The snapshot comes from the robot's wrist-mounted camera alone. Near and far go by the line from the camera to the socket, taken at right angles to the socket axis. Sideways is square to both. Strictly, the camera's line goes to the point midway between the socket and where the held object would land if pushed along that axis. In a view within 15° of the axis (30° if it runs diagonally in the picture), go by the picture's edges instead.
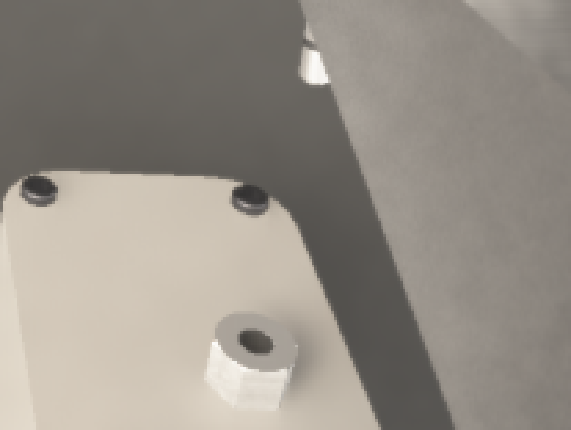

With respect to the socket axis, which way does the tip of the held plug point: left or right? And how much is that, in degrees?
Unclear from this view: somewhere between 9° left and 20° right. I'd look again from closer, or from another side.
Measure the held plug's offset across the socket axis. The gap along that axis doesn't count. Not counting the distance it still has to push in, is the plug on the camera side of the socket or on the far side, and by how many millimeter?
On the far side, 2 mm.
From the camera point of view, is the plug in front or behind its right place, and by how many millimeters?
Behind, 2 mm
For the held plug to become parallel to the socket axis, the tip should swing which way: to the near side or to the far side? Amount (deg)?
Hard to tell from this view: somewhere between 3° to the near side and 27° to the far side. A closer look or another angle would help.
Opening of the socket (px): (255, 341)
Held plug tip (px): (314, 80)
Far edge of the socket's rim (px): (258, 330)
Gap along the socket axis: 37 mm
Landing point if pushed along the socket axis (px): (256, 329)
